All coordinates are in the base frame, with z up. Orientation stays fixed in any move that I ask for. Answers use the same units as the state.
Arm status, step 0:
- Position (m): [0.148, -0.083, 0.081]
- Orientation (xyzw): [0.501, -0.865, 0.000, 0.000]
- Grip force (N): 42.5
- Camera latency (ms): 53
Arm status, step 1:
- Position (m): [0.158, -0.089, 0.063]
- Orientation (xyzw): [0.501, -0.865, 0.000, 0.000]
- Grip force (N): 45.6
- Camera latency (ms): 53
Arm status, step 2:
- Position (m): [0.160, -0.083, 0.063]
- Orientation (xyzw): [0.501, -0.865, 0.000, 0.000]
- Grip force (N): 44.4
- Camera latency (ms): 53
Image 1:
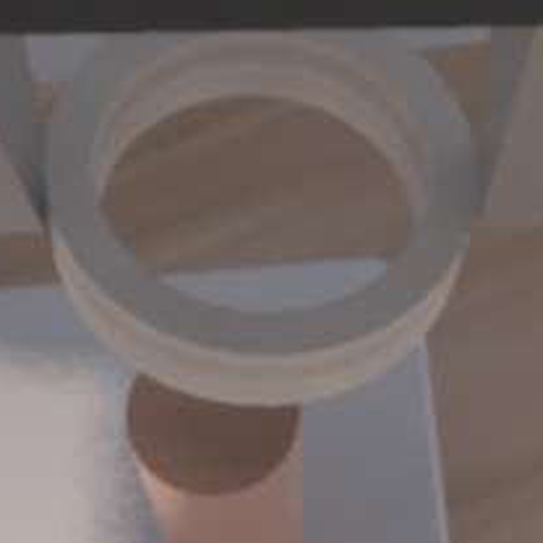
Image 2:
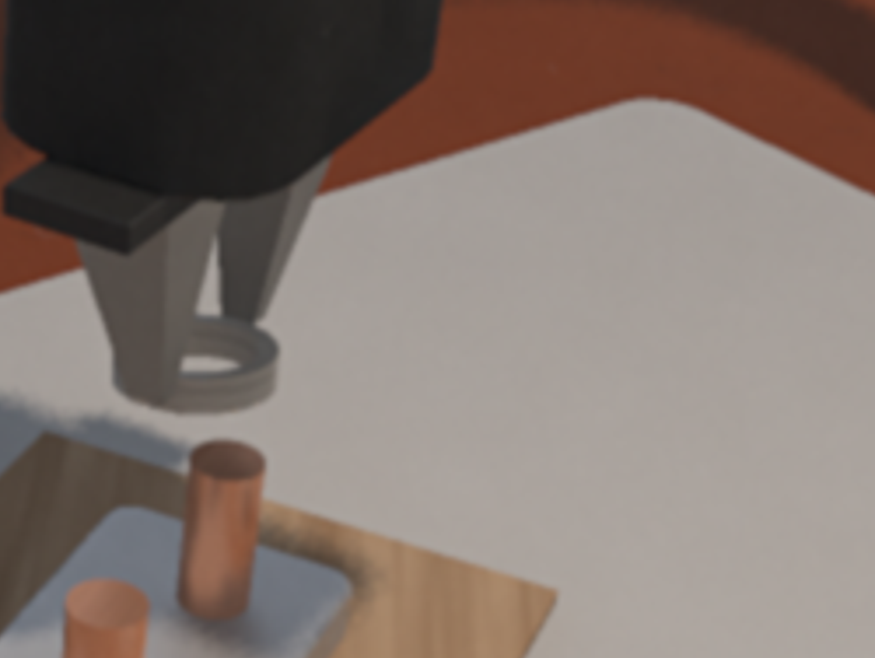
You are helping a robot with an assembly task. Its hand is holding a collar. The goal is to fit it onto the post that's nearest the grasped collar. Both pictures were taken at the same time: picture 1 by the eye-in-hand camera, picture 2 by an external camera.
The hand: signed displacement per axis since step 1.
[0.002, 0.006, 0.000]
